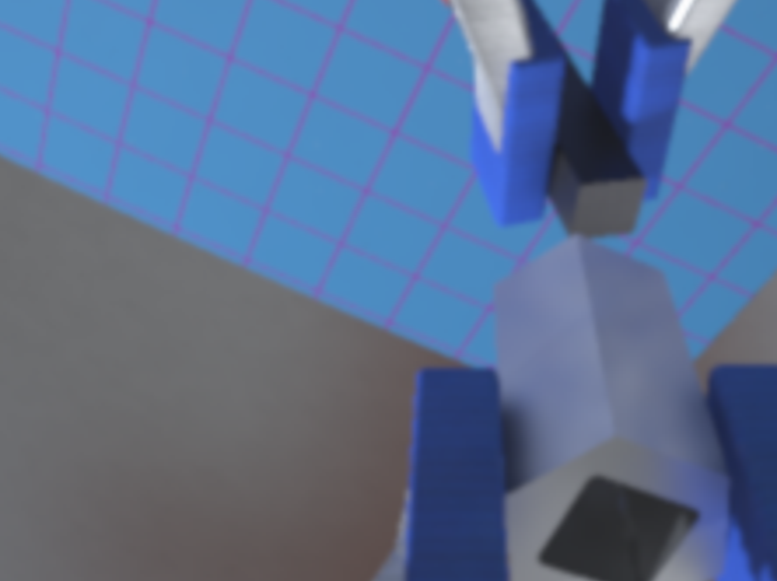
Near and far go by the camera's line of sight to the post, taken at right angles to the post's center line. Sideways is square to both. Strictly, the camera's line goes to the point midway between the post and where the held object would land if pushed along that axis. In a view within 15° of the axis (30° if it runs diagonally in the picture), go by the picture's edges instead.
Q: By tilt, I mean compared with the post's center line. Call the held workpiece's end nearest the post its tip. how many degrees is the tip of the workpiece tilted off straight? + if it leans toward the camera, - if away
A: -23°

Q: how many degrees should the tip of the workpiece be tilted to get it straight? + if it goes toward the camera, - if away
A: +23°

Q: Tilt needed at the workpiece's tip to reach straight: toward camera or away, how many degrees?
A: Toward, 23°

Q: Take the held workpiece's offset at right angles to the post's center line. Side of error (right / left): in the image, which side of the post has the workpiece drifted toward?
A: Left

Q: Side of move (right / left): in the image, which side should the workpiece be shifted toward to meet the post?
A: Right

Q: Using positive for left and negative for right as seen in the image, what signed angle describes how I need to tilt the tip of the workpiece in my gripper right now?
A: 7°

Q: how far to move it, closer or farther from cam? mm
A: farther, 17 mm

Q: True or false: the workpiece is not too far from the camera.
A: True

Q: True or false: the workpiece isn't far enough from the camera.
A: True

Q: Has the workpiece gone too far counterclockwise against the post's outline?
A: No
